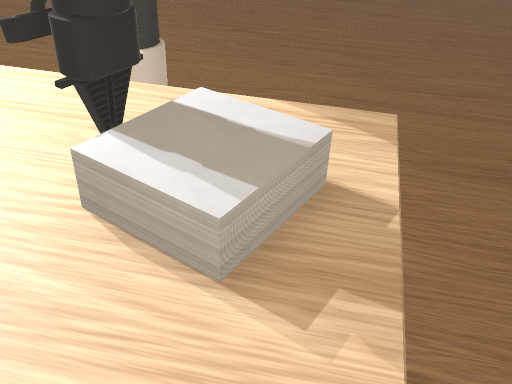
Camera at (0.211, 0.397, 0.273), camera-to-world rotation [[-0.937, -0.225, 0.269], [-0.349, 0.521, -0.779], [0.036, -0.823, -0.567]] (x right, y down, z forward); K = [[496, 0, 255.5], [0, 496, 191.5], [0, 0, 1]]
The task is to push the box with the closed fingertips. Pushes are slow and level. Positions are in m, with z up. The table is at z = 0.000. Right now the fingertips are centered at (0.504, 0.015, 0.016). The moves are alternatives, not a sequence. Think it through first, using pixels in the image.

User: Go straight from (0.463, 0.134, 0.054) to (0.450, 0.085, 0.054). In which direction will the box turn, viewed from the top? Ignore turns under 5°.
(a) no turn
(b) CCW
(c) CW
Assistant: Center of mass: (208, 167)
Path: (65, 175) to (114, 150)
Looking along the push, its line passes 0.058 m left of the center of mass.
Pushing on the left turns it clockwise.
Answer: c

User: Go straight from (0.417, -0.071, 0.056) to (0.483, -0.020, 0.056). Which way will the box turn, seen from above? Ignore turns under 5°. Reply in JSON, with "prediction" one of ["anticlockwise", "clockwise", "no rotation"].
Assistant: Center of mass: (208, 167)
Path: (221, 90) to (144, 97)
Looking along the push, its line passes 0.114 m right of the center of mass.
Pushing on the right turns it counterclockwise.
Answer: {"prediction": "anticlockwise"}

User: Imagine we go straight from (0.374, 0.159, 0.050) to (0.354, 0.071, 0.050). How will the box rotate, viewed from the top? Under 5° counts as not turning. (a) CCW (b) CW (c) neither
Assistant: Center of mass: (208, 167)
Path: (147, 223) to (221, 170)
Looking along the push, its line passes 0.031 m right of the center of mass.
Pushing on the right turns it counterclockwise.
Answer: a

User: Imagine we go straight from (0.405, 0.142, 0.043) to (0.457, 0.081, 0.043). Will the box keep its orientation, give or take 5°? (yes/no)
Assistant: Center of mass: (208, 167)
Path: (123, 209) to (111, 157)
Looking along the push, its line passes 0.083 m left of the center of mass.
Pushing on the left turns it clockwise.
Answer: no
